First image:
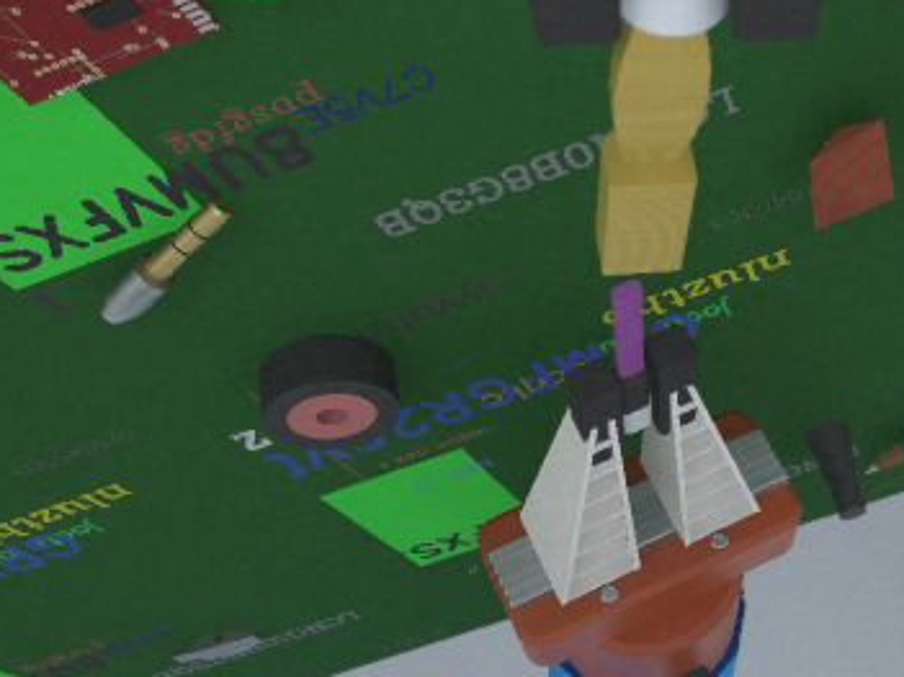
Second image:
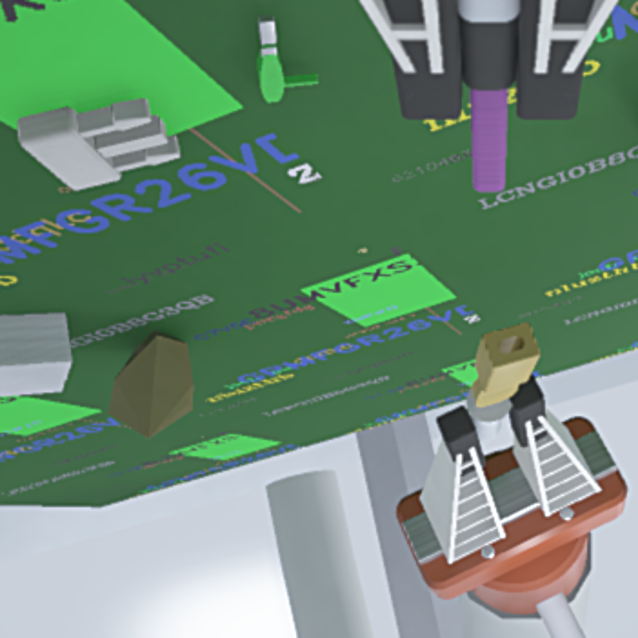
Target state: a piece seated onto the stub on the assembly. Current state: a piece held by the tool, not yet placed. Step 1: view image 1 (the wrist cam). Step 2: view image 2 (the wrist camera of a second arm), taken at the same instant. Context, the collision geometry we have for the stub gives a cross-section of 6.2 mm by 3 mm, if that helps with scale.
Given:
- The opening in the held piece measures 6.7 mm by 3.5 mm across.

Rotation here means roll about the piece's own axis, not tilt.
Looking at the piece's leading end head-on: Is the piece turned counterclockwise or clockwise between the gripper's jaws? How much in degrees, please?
8° clockwise
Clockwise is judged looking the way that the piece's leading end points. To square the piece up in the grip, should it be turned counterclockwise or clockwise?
clockwise
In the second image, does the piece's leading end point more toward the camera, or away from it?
toward
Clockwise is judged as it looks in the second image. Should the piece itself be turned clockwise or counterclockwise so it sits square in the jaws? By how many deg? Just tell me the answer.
8° counterclockwise
